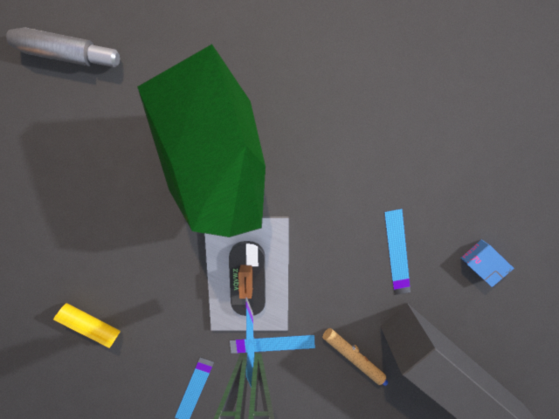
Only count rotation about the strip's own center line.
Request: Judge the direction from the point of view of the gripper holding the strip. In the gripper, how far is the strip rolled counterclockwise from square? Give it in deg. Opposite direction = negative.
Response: 17
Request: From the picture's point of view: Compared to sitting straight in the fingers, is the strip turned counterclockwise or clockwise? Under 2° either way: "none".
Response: counterclockwise
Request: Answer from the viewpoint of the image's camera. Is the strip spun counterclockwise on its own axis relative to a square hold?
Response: yes
